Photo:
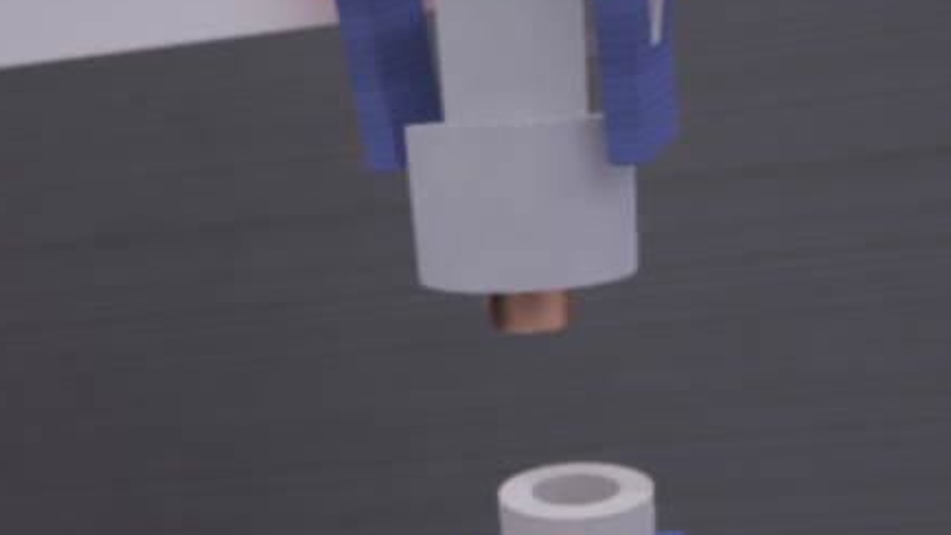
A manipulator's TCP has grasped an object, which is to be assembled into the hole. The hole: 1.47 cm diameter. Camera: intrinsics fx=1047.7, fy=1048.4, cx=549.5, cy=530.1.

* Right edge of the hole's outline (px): [620, 486]
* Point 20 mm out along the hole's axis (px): [570, 368]
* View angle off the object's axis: 79°
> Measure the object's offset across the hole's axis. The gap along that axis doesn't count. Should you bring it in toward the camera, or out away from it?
In toward the camera
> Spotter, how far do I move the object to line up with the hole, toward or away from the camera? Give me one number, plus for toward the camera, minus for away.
+10 mm
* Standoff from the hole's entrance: 25 mm
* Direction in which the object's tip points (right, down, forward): [0.05, 0.92, 0.39]
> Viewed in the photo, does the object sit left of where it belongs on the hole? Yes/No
Yes
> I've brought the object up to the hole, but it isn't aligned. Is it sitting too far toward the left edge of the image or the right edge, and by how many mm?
The left edge, 6 mm
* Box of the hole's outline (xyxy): [531, 473, 620, 505]
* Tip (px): [531, 322]
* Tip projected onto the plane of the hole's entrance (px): [540, 470]
